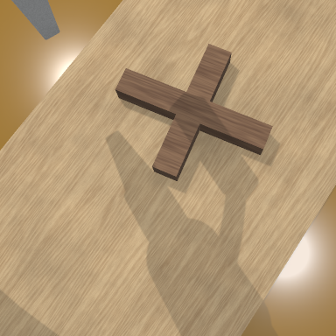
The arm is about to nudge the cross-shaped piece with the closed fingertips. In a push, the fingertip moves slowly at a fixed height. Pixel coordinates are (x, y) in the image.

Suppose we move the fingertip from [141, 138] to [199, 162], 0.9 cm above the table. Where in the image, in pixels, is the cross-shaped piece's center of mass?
[193, 111]

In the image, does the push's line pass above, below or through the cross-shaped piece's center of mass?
Below it

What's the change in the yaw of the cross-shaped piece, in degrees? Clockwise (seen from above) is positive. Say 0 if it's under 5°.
-30
